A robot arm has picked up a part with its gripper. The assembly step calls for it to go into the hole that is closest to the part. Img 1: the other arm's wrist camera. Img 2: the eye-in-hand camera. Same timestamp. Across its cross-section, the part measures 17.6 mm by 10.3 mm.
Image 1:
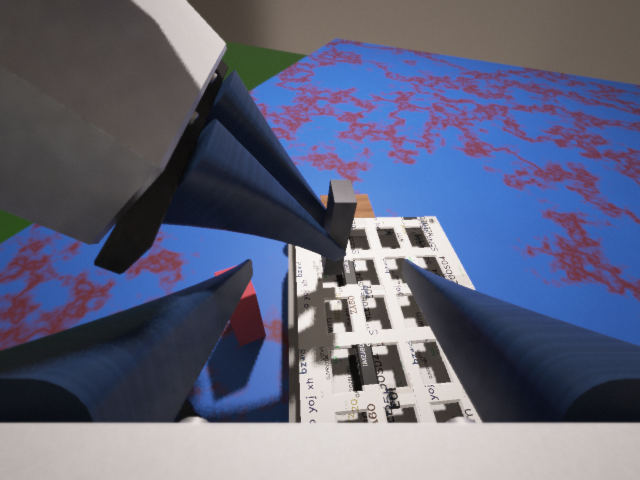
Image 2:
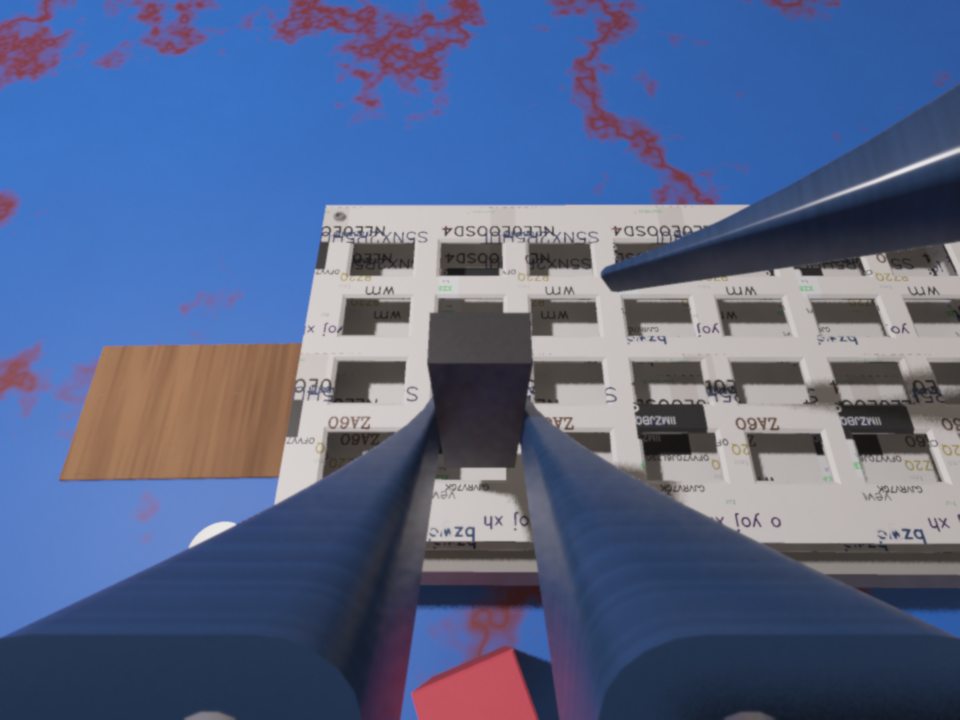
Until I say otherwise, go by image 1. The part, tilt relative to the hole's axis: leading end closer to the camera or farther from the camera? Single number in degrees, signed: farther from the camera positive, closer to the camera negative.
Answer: 0.0

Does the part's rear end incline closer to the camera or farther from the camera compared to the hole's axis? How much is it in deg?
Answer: 0.0 degrees

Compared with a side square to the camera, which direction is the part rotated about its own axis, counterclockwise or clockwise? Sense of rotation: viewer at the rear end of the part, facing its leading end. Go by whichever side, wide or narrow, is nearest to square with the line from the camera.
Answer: Counterclockwise

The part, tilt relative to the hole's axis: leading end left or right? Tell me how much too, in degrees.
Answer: Left, 2.4 degrees

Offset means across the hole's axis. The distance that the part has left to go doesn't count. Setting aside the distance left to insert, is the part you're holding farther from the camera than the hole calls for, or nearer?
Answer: Nearer
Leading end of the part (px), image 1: [330, 263]
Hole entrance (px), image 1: [332, 272]
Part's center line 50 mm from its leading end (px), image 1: [341, 199]
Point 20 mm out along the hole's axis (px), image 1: [334, 253]
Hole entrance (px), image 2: [468, 454]
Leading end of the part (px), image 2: [479, 448]
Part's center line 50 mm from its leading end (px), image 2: [479, 351]
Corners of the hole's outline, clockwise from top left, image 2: [431, 430], [505, 430], [506, 479], [429, 478]
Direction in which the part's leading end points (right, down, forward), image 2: [0.00, 0.49, 0.87]
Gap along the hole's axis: 14.5 mm
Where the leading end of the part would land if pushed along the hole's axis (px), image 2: [480, 464]
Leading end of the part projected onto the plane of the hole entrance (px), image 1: [328, 277]
